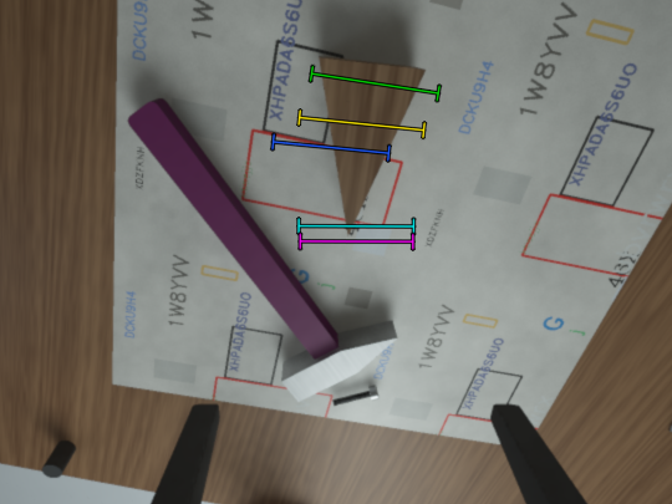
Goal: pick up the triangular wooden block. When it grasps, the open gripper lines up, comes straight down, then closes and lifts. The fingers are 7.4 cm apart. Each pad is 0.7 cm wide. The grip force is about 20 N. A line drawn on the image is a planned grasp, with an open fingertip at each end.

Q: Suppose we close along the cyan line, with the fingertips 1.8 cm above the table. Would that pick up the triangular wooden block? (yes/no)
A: yes
